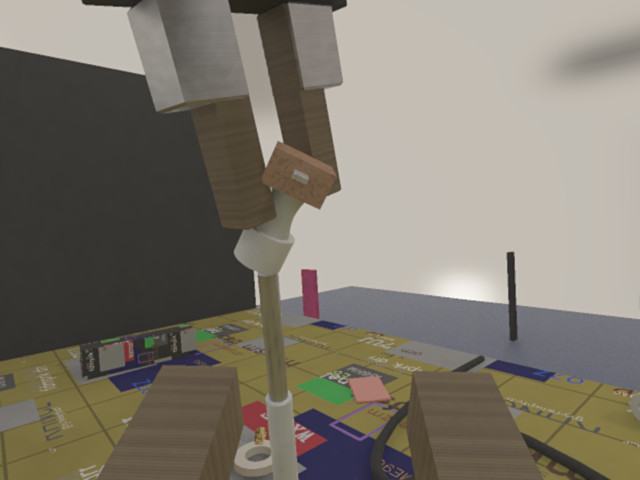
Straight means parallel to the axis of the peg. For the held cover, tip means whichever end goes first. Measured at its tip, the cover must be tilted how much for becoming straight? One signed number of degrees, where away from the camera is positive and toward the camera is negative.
-6°
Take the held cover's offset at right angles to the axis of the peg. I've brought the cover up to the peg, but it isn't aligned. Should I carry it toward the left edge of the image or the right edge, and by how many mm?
The right edge, 3.8 mm
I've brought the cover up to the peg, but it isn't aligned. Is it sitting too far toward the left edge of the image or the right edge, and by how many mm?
The left edge, 3.8 mm
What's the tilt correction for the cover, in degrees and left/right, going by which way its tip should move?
28° right
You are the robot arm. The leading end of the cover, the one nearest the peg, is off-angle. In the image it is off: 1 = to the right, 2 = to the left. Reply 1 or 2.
2
